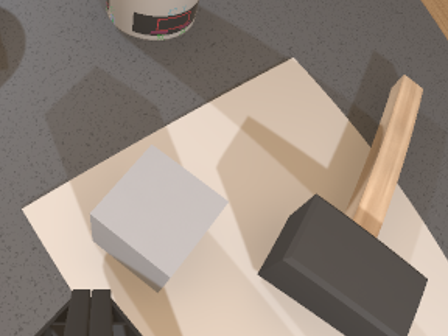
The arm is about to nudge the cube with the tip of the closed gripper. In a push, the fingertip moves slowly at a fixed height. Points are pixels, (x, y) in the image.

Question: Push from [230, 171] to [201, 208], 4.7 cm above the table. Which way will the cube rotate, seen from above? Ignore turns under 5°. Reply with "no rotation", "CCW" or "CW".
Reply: CW
